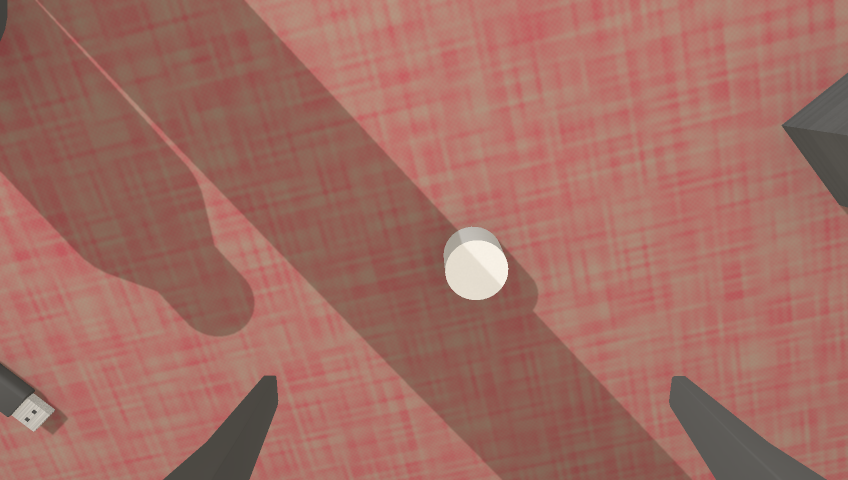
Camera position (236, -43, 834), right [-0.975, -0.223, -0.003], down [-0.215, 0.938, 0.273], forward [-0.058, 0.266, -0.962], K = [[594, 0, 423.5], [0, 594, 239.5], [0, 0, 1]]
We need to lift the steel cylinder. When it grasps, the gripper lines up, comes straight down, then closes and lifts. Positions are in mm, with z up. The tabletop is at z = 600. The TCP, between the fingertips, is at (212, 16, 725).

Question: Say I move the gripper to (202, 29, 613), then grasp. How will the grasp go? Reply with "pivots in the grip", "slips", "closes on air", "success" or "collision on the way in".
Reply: success
